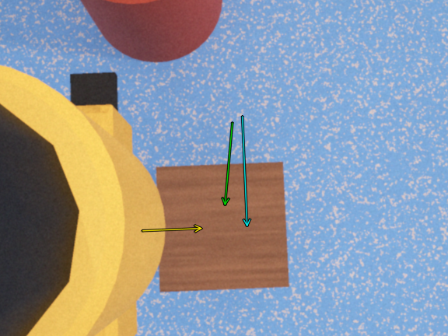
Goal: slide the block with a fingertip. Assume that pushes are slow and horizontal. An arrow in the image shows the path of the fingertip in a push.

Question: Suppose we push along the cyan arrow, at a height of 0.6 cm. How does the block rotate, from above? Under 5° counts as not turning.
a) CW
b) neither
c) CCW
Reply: a
